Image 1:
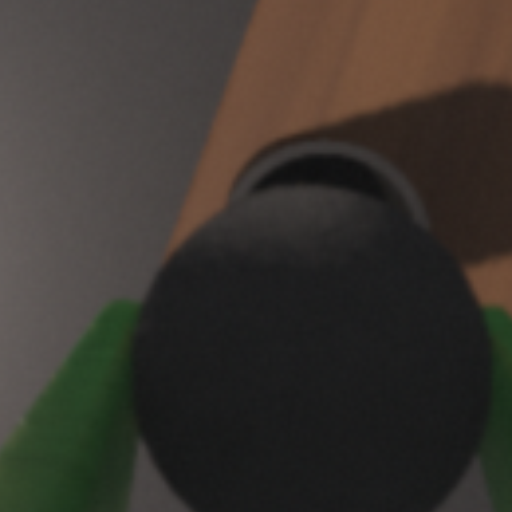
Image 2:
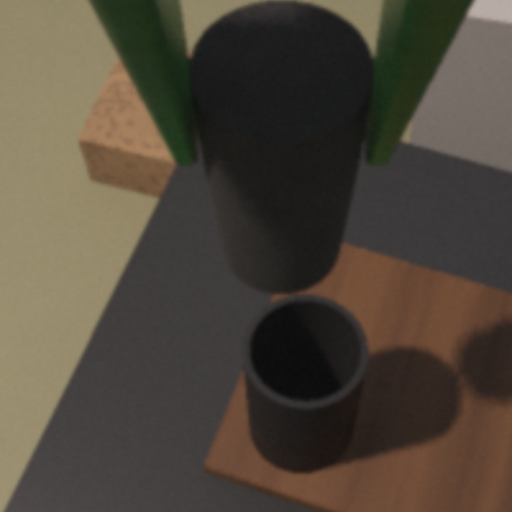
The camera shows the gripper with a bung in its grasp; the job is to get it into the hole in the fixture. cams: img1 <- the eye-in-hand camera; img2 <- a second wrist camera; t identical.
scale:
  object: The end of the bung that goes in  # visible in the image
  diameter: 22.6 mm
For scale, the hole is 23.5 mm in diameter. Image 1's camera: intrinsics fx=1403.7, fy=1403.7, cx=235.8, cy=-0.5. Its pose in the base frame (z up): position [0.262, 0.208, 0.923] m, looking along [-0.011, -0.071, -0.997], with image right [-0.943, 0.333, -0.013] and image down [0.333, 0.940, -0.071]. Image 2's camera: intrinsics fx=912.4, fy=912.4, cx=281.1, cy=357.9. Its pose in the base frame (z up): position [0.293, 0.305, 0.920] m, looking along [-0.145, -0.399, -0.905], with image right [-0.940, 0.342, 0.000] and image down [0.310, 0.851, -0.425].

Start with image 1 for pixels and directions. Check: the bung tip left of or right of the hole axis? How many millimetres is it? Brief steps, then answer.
Tip at (293,295), hole at (324,247)
Gap along the axis ≈ 41.5 mm
Pushed straight in, it lands at (284,248)
Its miss has a component of 40.0 px left
Scale that way ≈ 8.07 px/mm
Offset = 40.0 / 8.07 = 5.0 mm
Answer: Left, 5.0 mm

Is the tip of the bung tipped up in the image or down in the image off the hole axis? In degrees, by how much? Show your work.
Tip at (293,295)
30 mm back along its center line: (305,344)
If it were straight, that would be at (305,351)
The difference has a component of 7.3 px up in the image
At about 13.85 px/mm, that's 7.3 / 13.85 = 0.5 mm
Its tail end leans asin(0.5 / 30) = 1° that way, so its tip points down in the image
Answer: Down, 1°
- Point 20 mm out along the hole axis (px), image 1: (333,267)
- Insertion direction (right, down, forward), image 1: [0.01, 0.07, 1.00]
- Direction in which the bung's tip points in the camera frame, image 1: [0.01, 0.09, 1.00]
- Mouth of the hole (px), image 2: (305,349)
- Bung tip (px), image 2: (281,243)
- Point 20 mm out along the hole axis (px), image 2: (307,304)
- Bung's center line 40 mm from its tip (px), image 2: (281,72)
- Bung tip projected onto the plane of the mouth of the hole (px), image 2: (281,350)

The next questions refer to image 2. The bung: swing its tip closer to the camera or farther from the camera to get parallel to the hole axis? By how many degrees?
Farther, 1°
